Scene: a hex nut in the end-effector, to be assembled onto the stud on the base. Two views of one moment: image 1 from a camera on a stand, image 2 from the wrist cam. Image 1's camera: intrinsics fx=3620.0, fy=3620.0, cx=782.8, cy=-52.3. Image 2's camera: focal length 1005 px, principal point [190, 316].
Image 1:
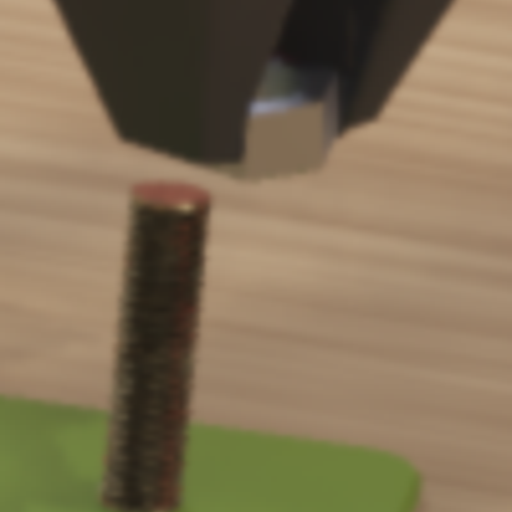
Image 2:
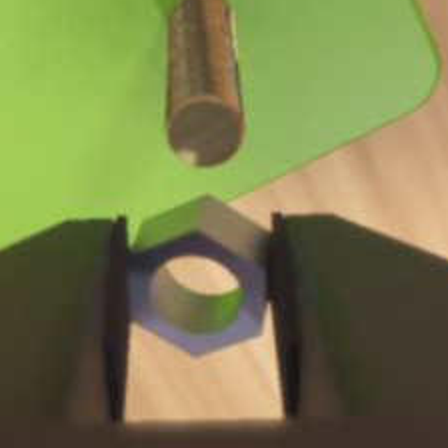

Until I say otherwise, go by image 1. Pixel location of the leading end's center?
[261, 150]

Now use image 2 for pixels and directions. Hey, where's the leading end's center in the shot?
[207, 257]

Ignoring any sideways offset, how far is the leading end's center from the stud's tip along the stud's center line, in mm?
6.7 mm

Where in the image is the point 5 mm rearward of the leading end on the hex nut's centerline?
[198, 285]

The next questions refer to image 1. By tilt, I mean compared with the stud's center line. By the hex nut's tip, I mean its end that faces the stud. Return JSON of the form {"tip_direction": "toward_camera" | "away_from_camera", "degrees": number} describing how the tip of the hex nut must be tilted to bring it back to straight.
{"tip_direction": "toward_camera", "degrees": 8.2}

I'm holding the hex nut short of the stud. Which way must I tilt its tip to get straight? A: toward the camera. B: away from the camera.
A

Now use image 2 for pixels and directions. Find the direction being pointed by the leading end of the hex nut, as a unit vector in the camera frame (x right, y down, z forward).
[0.18, -0.59, 0.79]

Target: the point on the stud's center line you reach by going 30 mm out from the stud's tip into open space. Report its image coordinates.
[211, 315]

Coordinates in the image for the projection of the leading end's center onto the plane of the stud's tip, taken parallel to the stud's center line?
[206, 222]

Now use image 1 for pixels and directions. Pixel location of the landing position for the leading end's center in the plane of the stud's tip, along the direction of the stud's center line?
[254, 219]

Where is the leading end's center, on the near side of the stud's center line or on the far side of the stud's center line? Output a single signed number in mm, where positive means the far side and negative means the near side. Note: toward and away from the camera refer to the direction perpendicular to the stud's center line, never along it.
-6.2

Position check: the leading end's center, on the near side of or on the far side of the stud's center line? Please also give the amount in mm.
near side, 6.2 mm

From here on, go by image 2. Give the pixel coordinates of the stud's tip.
[205, 134]

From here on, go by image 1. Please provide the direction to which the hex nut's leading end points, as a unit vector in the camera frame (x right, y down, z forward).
[-0.03, 0.93, 0.36]

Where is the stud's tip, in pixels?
[170, 192]

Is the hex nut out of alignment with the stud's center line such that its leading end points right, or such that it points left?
right

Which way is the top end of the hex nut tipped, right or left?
It's tipped left.

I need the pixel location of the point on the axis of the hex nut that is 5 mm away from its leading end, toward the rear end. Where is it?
[260, 100]

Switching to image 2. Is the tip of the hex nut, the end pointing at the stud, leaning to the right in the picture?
Yes

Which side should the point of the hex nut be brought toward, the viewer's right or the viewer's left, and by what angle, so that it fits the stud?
The viewer's left, 10.5°
